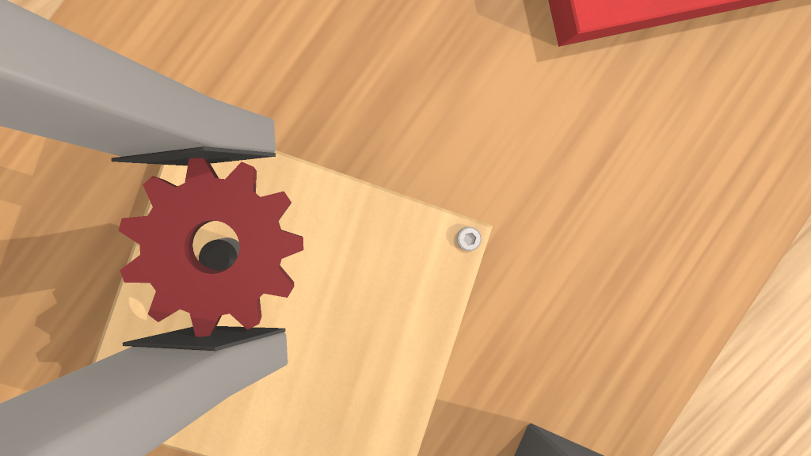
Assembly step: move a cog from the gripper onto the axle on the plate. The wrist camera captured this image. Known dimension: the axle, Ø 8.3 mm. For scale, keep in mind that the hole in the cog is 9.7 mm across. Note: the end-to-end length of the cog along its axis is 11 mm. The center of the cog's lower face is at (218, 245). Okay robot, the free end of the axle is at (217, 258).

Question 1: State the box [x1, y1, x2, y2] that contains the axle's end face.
[205, 246, 229, 270]
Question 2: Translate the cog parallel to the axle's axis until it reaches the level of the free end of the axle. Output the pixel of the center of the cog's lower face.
(225, 243)
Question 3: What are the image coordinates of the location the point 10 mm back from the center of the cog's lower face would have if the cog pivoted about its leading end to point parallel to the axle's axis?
(212, 247)
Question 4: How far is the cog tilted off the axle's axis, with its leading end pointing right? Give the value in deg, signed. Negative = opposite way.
0
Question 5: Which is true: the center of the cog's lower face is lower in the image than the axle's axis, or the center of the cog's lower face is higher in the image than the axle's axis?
higher
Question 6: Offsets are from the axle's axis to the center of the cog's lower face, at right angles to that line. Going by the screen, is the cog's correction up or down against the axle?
The correction is down on the screen.
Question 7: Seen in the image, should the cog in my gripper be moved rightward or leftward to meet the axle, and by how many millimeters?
Leftward, 2 mm
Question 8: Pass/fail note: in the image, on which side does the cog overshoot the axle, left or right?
Right
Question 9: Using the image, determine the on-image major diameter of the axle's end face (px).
25
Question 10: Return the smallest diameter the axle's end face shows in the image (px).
24
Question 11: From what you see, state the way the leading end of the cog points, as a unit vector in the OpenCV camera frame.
[-0.16, -0.01, 0.99]
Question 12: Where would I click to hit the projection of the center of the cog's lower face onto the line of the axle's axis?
(209, 262)
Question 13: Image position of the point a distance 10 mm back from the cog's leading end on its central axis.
(212, 247)
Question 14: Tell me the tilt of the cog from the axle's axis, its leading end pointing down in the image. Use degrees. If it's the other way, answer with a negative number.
0
